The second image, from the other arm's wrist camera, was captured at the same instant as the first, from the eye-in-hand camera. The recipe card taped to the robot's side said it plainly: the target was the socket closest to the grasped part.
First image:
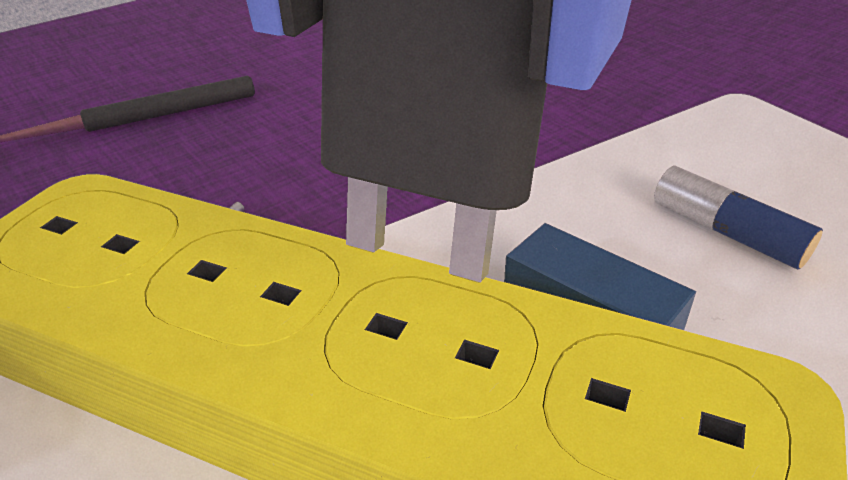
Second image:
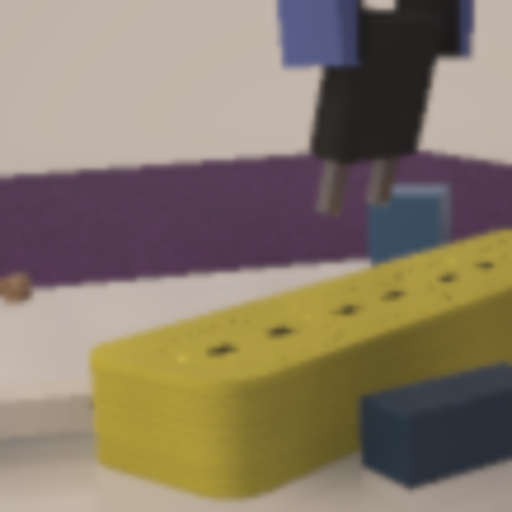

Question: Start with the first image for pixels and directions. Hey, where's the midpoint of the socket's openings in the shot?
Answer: (430, 339)
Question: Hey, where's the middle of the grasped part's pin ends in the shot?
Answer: (415, 261)
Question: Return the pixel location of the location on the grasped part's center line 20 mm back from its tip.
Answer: (423, 161)
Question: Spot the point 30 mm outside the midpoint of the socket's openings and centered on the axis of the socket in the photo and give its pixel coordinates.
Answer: (427, 234)
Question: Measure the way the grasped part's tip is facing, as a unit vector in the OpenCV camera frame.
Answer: [-0.08, 0.90, 0.42]
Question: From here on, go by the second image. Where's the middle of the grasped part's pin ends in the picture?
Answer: (354, 207)
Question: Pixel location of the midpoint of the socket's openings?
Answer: (371, 302)
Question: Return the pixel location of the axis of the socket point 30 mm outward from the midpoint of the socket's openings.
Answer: (368, 199)
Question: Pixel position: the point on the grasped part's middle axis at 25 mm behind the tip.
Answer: (370, 122)
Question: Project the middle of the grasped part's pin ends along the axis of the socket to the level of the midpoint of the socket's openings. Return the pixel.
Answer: (357, 300)
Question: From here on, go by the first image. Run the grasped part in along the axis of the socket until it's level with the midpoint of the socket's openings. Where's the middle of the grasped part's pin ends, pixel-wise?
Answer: (419, 356)
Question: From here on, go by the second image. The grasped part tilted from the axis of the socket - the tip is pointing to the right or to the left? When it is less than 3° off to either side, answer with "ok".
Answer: Left
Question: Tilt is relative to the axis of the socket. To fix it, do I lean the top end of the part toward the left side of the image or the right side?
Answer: Left side
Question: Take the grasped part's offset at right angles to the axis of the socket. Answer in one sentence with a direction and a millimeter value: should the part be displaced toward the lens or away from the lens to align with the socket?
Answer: It should be displaced 3.7 mm toward the lens.
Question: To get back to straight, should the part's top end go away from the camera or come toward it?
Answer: Away
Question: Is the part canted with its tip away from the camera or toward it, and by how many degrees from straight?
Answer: Tip away from the camera, 9.3°
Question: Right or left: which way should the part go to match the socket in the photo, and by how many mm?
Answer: Right, 4.2 mm
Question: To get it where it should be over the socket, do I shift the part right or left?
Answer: right
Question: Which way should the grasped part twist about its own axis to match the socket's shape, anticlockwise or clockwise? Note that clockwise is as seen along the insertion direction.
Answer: Anticlockwise
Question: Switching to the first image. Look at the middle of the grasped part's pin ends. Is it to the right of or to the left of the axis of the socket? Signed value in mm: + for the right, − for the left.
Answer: -2.6
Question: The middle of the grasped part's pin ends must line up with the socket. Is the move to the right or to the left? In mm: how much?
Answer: 2.6 mm right
